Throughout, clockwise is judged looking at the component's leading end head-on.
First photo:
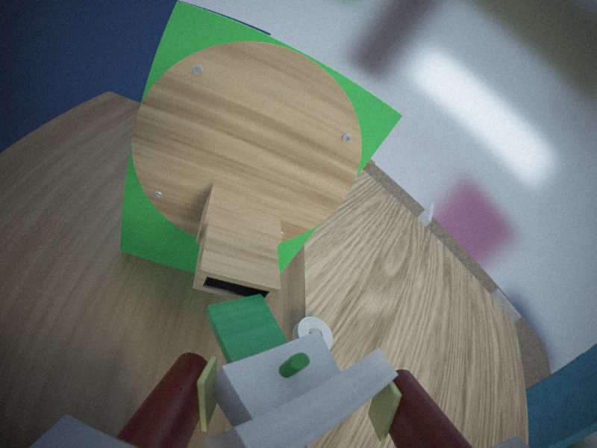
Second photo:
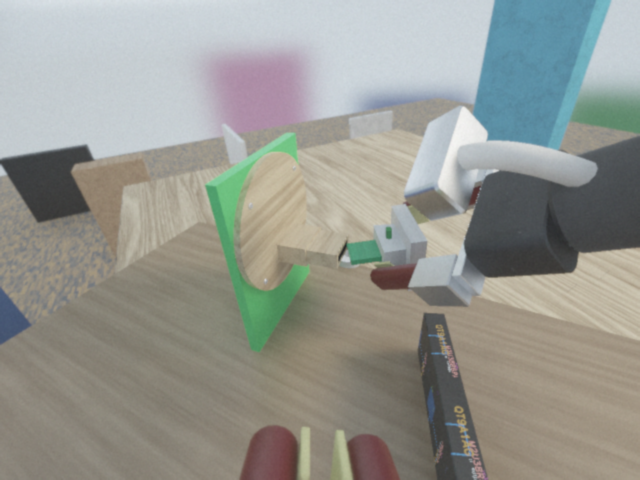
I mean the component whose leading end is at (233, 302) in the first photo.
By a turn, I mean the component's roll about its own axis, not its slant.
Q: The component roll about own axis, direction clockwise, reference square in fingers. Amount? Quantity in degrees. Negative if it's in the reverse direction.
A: -23.3
